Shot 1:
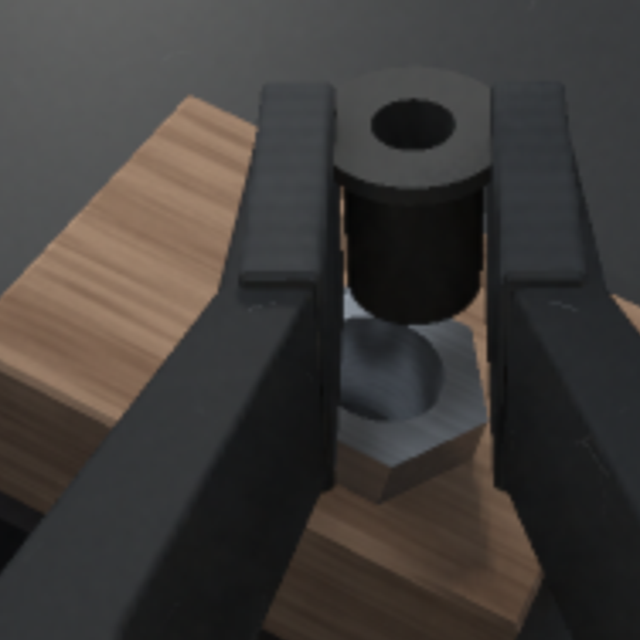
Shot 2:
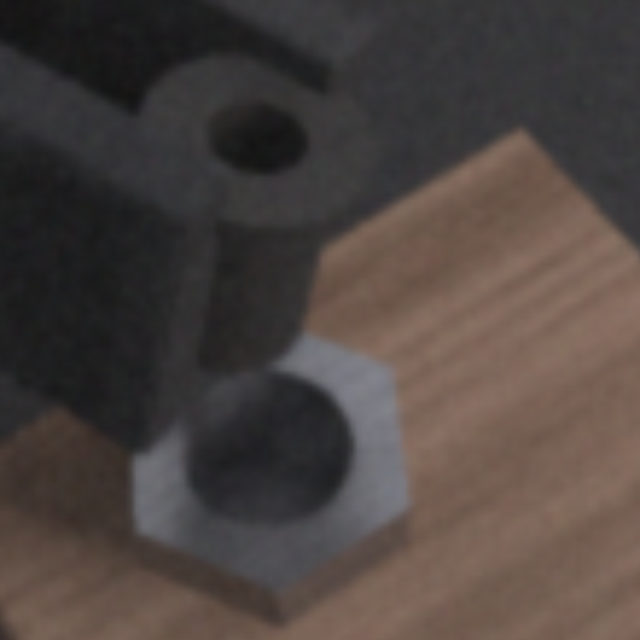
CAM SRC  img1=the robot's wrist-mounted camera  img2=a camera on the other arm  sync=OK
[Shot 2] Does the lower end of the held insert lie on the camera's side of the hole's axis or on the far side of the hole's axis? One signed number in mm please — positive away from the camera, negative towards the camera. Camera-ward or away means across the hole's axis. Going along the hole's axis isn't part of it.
+2
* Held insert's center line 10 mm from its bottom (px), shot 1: x=413, y=199
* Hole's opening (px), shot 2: x=267, y=447
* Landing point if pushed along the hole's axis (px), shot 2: x=232, y=423
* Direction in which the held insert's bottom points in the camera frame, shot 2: [-0.15, 0.77, 0.62]
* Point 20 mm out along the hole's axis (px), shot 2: x=259, y=320
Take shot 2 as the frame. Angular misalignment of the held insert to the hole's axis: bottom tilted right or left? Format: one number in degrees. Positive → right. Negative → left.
-11
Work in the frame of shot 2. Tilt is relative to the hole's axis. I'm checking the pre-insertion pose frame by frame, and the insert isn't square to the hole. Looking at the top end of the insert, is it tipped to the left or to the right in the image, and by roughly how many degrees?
To the right, about 11°
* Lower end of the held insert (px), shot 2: x=222, y=307
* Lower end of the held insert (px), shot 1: x=414, y=278
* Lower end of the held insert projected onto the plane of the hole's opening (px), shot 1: x=374, y=394
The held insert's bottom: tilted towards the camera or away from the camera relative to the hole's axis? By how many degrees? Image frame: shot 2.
9° towards
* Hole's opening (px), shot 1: x=379, y=367
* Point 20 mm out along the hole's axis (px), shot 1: x=422, y=238
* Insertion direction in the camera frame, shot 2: [0.02, 0.66, 0.75]
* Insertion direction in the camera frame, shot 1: [-0.22, 0.70, 0.68]
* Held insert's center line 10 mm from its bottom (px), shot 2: x=240, y=219
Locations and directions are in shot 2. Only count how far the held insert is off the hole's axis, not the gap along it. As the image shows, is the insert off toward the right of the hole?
No
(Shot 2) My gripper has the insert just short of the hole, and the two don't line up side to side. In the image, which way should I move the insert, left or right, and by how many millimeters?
Right, 3 mm
